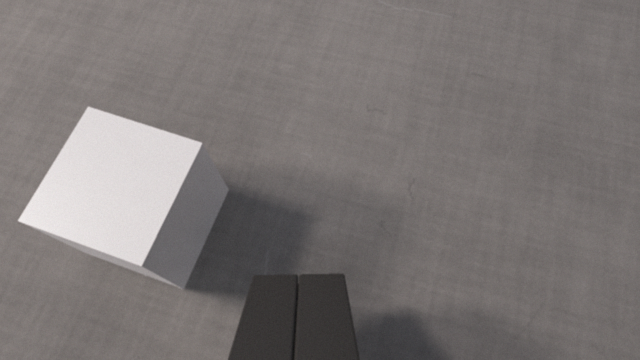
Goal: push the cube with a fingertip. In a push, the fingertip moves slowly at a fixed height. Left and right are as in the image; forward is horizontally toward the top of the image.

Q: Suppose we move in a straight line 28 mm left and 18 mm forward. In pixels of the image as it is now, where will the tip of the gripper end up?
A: [173, 222]

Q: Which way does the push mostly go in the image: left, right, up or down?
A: left

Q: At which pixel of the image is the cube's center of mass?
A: [138, 203]

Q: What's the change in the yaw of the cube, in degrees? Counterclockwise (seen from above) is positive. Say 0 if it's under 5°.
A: 0
